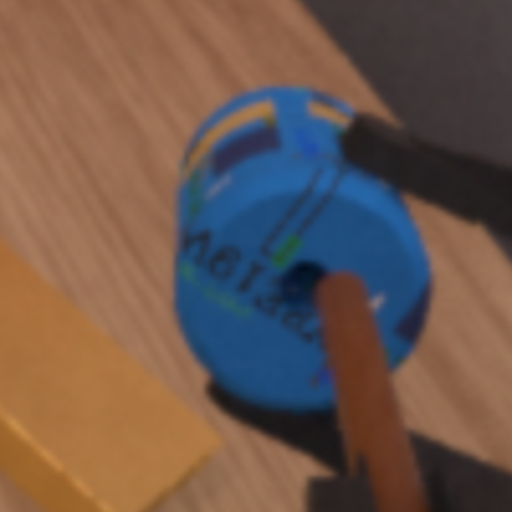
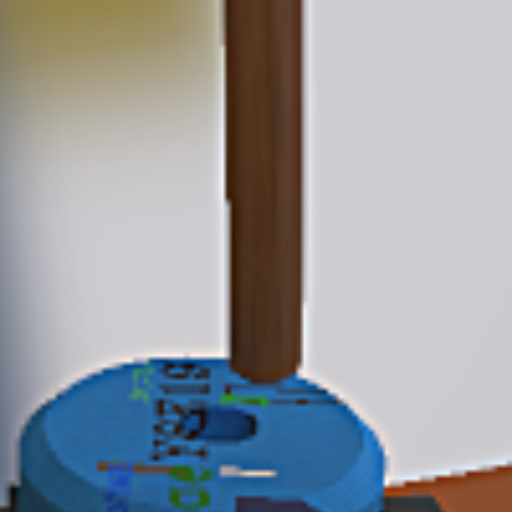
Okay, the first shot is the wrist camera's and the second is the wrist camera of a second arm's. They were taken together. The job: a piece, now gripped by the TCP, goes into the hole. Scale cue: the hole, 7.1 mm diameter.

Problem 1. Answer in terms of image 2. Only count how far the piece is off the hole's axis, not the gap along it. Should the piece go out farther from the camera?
Yes
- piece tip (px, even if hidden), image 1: [340, 292]
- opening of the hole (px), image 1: [306, 287]
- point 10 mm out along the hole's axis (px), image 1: [312, 315]
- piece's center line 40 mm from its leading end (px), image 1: [383, 466]
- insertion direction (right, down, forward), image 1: [0.00, -0.18, 0.98]
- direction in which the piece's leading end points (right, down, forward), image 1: [-0.03, -0.28, 0.96]
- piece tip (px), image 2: [264, 370]
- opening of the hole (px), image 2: [219, 424]
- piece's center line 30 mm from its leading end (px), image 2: [264, 37]
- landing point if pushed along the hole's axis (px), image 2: [258, 436]
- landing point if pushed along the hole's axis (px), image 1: [335, 274]
